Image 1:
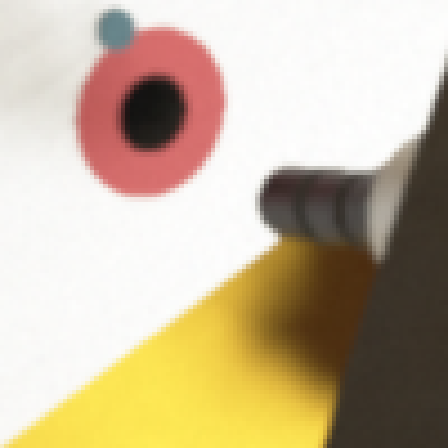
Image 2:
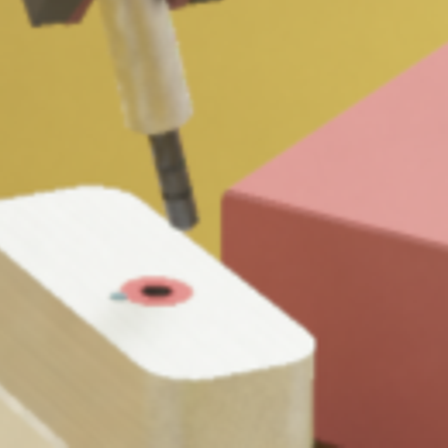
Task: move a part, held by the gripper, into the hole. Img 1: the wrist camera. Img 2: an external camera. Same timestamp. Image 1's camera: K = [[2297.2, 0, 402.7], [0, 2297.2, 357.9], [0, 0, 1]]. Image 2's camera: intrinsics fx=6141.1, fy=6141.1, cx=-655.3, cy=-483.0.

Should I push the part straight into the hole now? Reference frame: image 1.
Not yet. Tilt the part's tail end 9° toward the bottom of the picture and 11° away from the viewer, pivoting on its tip. Move the part 1.4 mm toward the top of the picture and 4.1 mm toward the viewer. Then slide it straight in.
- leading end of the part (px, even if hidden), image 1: (283, 201)
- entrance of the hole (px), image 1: (152, 113)
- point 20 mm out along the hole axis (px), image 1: (412, 219)
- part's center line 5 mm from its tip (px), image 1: (337, 205)
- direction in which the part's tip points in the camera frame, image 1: [-0.52, -0.10, 0.85]
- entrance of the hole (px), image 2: (156, 291)
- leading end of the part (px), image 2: (185, 226)
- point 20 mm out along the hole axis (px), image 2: (159, 123)
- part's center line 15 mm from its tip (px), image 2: (157, 108)
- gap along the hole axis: 6.6 mm
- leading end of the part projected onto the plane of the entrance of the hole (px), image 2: (184, 280)
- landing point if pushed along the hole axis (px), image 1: (206, 168)
